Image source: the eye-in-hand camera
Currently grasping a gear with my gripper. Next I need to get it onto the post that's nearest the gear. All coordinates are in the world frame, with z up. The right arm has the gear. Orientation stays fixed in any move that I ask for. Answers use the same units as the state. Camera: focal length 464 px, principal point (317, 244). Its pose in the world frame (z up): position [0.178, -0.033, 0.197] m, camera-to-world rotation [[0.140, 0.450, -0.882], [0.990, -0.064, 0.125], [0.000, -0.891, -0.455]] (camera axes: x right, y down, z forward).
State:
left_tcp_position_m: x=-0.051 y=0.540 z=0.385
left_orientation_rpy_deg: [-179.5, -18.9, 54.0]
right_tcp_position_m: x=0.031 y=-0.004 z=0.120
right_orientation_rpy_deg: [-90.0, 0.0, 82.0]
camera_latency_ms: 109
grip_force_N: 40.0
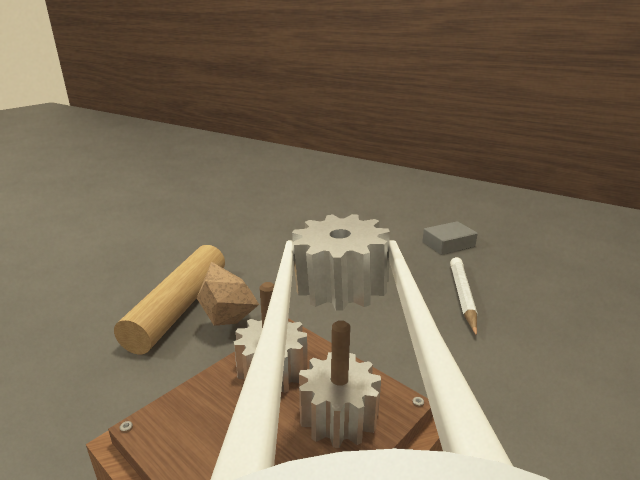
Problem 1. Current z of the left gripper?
0.385
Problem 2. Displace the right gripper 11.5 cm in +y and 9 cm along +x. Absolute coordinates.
x=0.121 y=0.111 z=0.120
